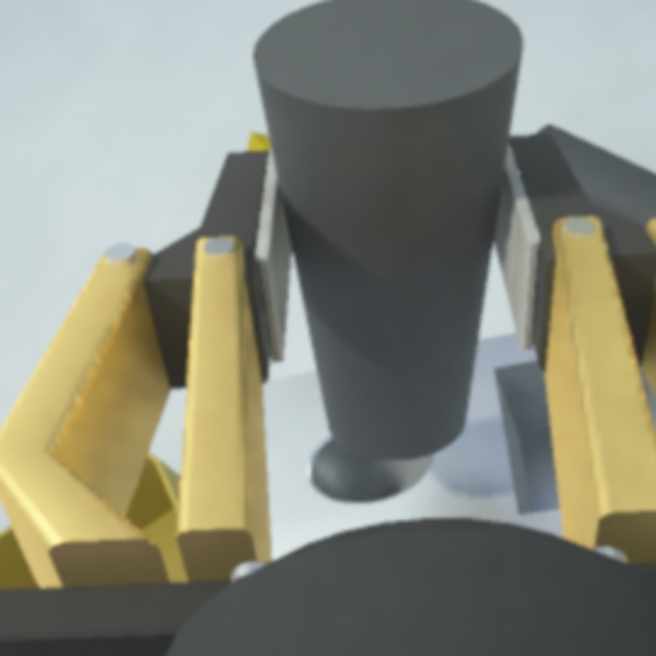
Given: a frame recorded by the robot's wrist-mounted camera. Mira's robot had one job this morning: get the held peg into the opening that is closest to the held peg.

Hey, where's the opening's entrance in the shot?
(369, 460)

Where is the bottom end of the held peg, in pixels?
(396, 419)

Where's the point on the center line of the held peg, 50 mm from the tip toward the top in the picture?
(394, 341)

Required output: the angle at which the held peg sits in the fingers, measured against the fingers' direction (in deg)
68°

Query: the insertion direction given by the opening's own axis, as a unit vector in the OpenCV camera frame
[0.30, 0.57, 0.77]

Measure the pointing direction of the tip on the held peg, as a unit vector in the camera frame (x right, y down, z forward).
[0.06, 0.56, 0.83]

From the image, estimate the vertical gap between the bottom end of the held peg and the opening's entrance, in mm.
49 mm

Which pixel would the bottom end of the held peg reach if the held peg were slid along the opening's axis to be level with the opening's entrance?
(433, 477)

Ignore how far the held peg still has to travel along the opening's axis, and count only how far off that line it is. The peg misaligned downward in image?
Yes

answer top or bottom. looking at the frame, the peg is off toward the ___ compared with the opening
bottom

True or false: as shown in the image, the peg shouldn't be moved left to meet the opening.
False

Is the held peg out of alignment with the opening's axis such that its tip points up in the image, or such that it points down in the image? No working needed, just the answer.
up

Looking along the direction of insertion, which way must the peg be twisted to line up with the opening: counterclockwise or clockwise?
counterclockwise

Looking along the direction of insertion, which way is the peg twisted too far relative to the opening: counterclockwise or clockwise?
clockwise

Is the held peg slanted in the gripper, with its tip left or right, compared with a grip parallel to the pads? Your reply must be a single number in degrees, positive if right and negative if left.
0
